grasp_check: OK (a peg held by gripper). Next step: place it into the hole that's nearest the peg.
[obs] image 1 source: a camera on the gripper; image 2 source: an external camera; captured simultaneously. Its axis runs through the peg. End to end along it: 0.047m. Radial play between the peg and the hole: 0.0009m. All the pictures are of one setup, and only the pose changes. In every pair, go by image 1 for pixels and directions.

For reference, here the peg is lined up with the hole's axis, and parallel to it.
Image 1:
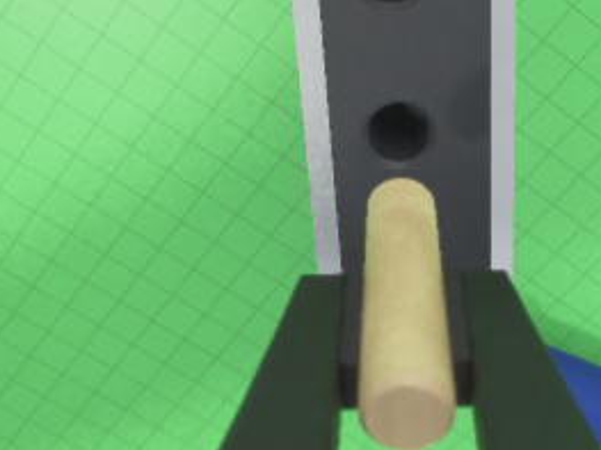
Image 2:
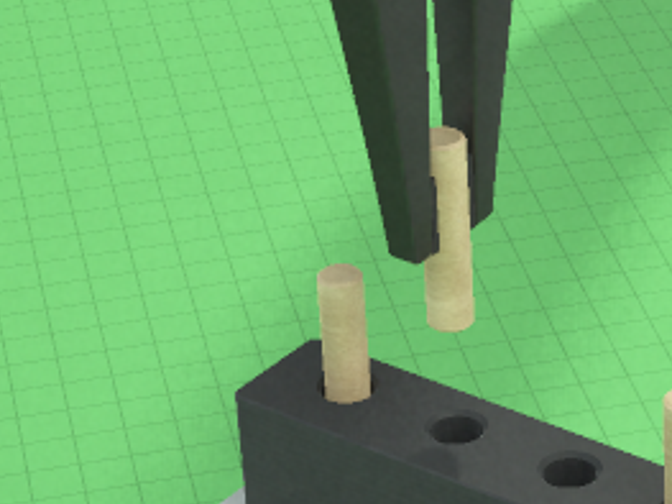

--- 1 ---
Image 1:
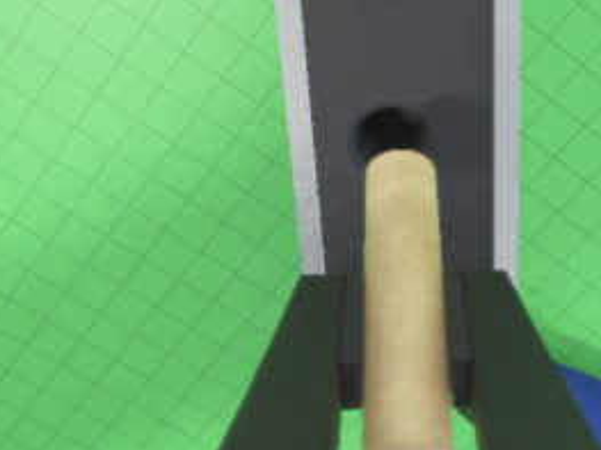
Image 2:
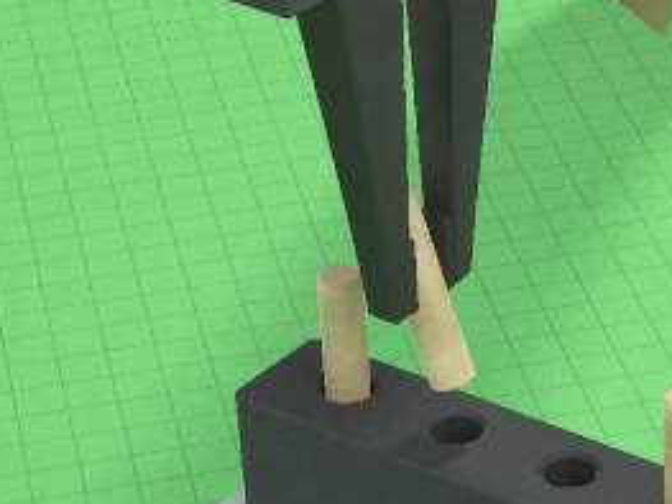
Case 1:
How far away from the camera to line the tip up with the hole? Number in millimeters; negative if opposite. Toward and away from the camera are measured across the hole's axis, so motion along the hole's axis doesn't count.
1.2

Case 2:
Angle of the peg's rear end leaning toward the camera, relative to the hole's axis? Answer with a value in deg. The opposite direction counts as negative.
-19

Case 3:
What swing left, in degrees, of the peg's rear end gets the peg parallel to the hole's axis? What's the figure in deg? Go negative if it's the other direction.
0

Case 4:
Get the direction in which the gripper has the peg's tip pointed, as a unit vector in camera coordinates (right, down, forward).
[0.00, -0.67, 0.75]

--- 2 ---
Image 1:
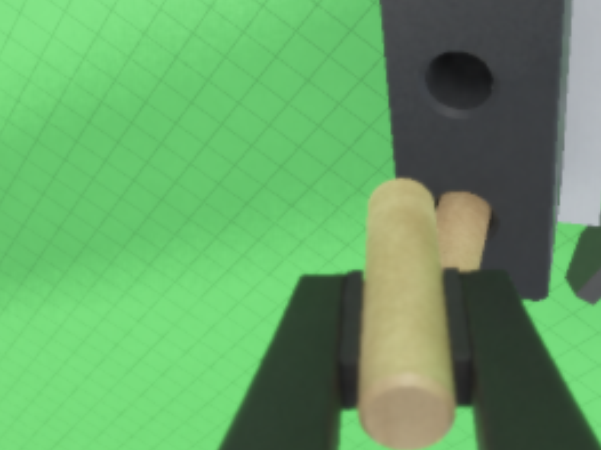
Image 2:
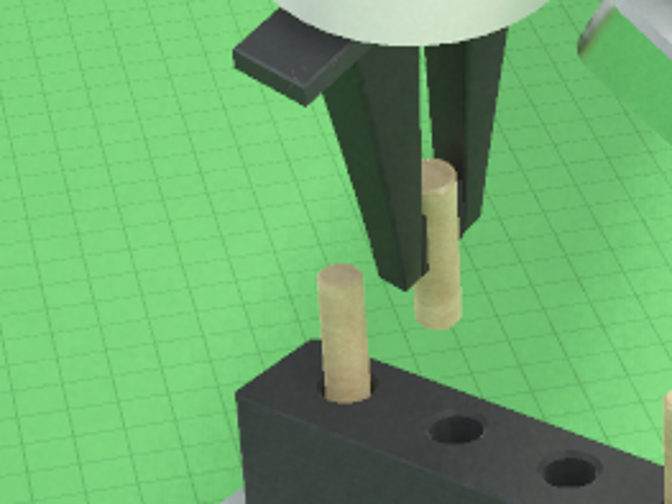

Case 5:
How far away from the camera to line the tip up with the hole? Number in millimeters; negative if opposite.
-8.5

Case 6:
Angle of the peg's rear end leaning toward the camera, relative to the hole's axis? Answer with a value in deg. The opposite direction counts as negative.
16

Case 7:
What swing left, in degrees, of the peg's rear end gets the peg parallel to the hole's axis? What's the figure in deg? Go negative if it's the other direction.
10

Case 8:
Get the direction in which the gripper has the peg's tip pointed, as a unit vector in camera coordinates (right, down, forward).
[0.00, -0.38, 0.92]

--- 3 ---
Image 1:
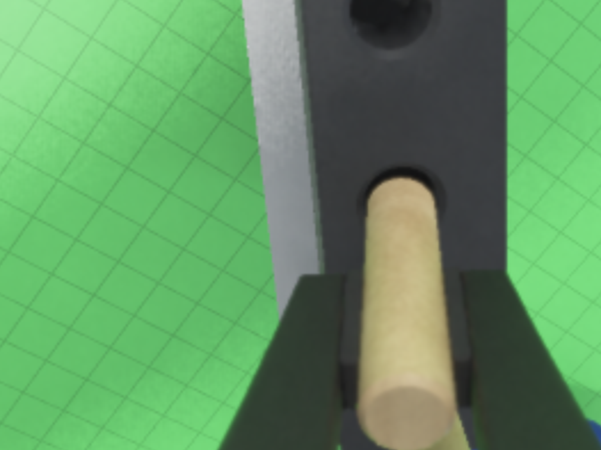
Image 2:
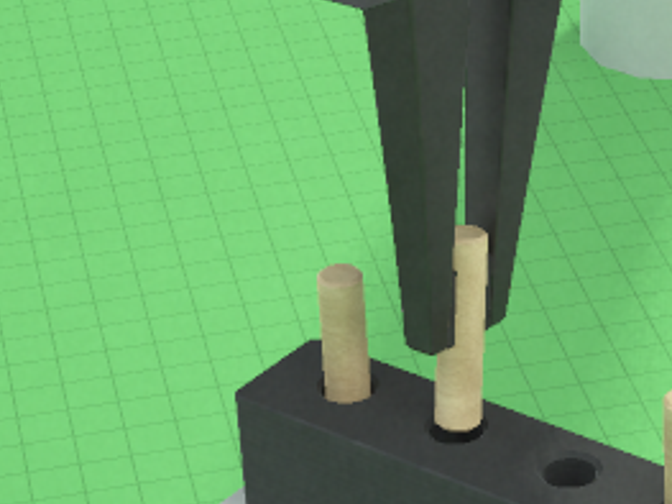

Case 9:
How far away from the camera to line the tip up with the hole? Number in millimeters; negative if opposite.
0.3

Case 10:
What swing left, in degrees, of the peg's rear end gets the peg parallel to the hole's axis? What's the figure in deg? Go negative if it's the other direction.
-9

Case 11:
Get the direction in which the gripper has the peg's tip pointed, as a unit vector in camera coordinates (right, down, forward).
[0.00, -0.38, 0.92]
